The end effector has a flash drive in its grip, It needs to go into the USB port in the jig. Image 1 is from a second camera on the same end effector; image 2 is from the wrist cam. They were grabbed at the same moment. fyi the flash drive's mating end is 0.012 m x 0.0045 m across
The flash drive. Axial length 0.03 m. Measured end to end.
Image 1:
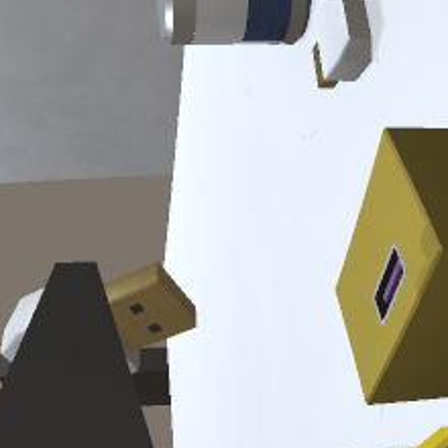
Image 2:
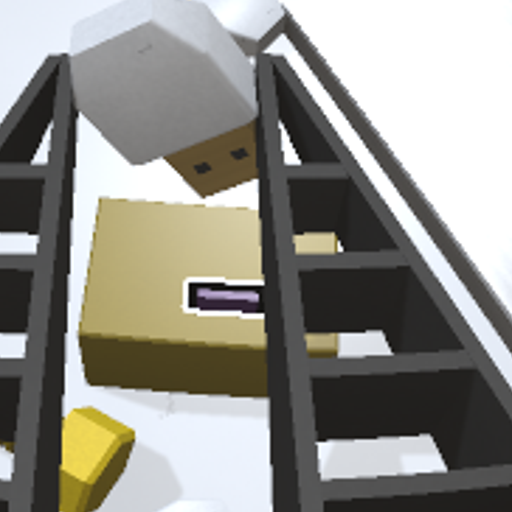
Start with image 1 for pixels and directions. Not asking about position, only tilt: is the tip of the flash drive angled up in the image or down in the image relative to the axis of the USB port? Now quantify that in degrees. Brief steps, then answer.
Tip at (178, 294)
10 mm back along its center line: (122, 317)
If it were straight, that would be at (112, 297)
The difference has a component of 20.7 px down in the image
At about 6.5 px/mm, that's 20.7 / 6.5 = 3.2 mm
Its back end leans asin(3.2 / 10) = 19° that way, so its tip points up in the image
Final answer: up, 19°

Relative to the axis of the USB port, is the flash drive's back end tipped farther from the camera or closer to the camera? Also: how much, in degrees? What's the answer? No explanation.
farther, 27°

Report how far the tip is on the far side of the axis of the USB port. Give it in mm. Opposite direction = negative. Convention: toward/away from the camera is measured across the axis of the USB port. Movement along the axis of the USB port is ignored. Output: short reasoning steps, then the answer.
Image 1: tip at (178, 294), USB port at (388, 285)
Image 2: tip at (242, 172), USB port at (228, 297)
Let g be the gap along the axis, d the offset away from image 1's camera, and s the offset downward in image 1
s ≈ 0.0 mm
In image 1 it looks 31.5 mm out along the axis: 0.92 g + 0.38 d = 31.5
In image 2 it looks 0.1 mm across the axis (right is positive): -0.81 d - 0.59 s = 0.1
Solving: g = 34.3 mm, d = -0.1 mm
Final answer: -0.1

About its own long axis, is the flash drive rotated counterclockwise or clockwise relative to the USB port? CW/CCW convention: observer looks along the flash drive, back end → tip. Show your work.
Across its tip, its midline runs from (157, 270) to (197, 316)
Matched to the USB port, that would run from (157, 273) to (196, 314)
So it's rolled about 5° counterclockwise
Final answer: counterclockwise
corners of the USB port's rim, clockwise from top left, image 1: (394, 246), (404, 271), (382, 322), (374, 297)
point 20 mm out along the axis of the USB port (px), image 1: (269, 290)
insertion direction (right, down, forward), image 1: [1.00, -0.04, -0.05]
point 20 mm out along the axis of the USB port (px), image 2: (235, 230)
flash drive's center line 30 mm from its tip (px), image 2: (111, 23)
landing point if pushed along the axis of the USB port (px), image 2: (228, 297)
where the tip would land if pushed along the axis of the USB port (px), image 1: (388, 285)

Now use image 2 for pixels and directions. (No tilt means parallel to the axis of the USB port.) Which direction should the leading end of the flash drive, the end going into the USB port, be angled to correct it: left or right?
left

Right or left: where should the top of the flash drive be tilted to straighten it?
right
